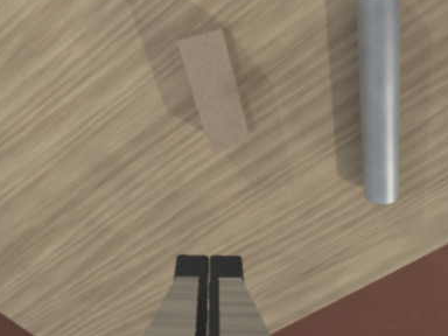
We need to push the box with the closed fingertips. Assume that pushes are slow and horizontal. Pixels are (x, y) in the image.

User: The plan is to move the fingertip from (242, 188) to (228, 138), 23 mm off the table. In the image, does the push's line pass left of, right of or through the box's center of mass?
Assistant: Through it

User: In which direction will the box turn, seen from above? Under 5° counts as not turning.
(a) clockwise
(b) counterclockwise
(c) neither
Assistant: c
